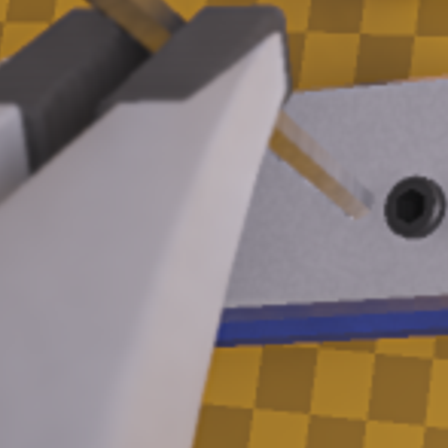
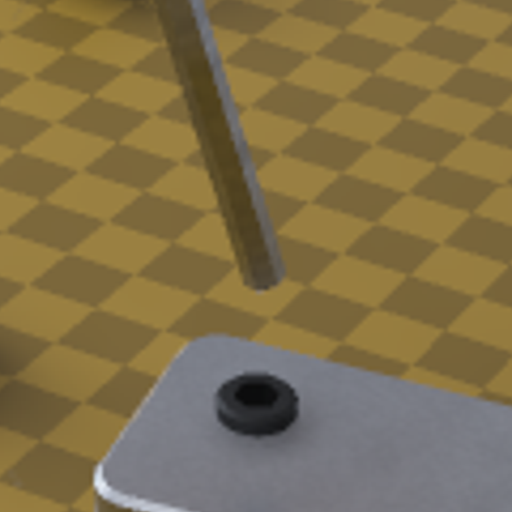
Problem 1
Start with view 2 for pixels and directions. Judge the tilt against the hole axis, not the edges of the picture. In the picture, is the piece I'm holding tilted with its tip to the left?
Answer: No
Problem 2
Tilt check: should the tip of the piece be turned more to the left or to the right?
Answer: left
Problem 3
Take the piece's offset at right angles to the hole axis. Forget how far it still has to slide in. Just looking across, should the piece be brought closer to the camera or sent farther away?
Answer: closer
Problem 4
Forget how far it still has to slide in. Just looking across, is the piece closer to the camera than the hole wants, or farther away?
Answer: farther away
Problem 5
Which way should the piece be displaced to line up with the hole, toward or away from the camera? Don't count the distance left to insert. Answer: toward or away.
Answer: toward
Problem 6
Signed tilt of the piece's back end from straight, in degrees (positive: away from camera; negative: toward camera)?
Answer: +2.1°
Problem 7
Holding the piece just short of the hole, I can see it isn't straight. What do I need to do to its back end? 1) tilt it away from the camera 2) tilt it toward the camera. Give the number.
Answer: 2
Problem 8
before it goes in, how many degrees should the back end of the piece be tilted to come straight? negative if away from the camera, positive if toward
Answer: +2.1°
